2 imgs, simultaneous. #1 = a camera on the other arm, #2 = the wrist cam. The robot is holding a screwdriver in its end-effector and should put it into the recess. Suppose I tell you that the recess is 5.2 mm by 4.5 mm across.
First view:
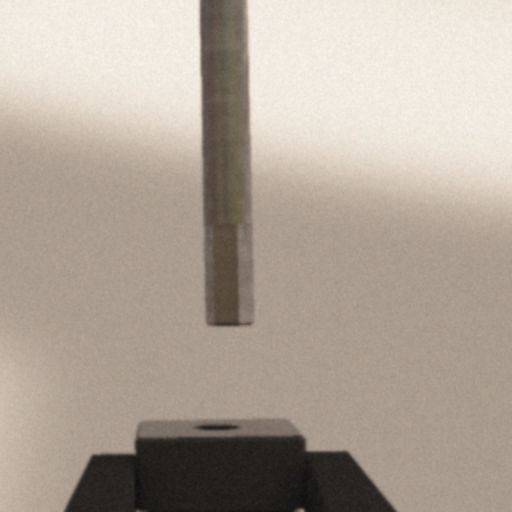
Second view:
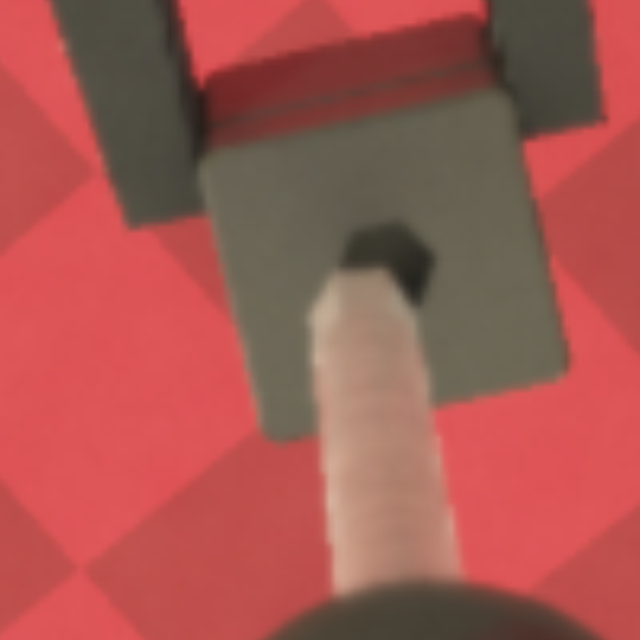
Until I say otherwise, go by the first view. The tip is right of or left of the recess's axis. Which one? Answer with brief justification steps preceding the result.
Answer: Tip at [229, 325], recess at [217, 427]
Gap along the axis ≈ 10.2 mm
Pushed straight in, it lands at [232, 427]
Its miss has a component of 15.0 px right
Scale that way ≈ 10.07 px/mm
Offset = 15.0 / 10.07 = 1.5 mm
Final answer: Right
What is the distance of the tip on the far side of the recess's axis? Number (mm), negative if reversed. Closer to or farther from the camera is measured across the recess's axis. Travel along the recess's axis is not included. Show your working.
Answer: Tip at [229, 325], recess at [217, 427]
Gap along the axis ≈ 10.2 mm
Pushed straight in, it lands at [232, 427]
Its miss has a component of 0.3 px toward the camera
Scale that way ≈ 1.18 px/mm
Offset = 0.3 / 1.18 = 0.3 mm
Final answer: -0.3
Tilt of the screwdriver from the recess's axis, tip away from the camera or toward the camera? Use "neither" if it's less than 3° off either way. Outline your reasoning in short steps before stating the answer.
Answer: Tip at [229, 325]
20 mm back along its center line: [225, 125]
If it were straight, that would be at [225, 125]
The difference has a component of 0.0 px toward the camera
At about 1.3 px/mm, that's 0.0 / 1.3 = 0.0 mm
Its rear end leans asin(0.0 / 20) = 0° that way
Final answer: neither
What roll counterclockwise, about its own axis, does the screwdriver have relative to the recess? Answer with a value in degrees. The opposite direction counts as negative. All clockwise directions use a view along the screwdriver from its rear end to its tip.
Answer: -11
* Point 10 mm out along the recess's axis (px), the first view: [215, 327]
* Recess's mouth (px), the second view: [386, 268]
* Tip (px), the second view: [361, 312]
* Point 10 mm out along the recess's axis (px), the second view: [393, 311]
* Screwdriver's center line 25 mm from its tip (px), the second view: [378, 436]
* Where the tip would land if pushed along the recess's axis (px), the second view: [355, 269]
